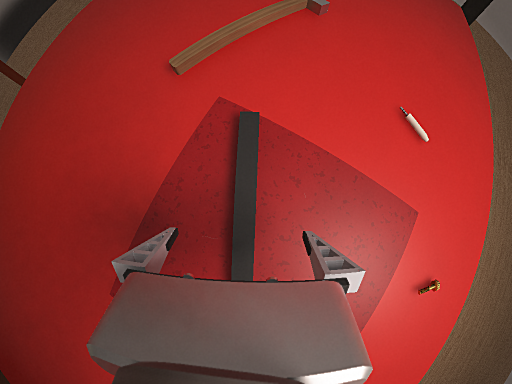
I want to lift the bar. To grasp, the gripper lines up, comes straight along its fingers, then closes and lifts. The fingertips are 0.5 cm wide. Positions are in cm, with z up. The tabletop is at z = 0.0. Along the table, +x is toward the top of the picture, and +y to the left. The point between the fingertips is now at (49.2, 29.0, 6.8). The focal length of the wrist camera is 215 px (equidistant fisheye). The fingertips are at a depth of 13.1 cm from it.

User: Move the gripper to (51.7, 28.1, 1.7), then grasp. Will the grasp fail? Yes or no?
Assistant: Yes
